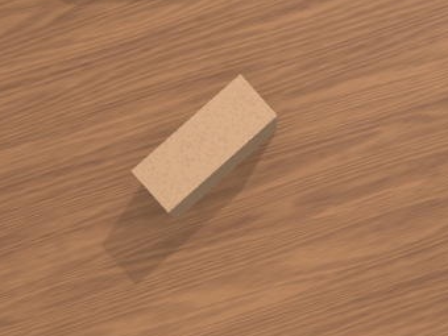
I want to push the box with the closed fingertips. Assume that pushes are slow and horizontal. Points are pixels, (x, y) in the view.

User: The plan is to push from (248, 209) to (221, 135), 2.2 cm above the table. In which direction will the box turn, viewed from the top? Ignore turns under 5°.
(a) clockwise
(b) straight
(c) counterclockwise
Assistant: c
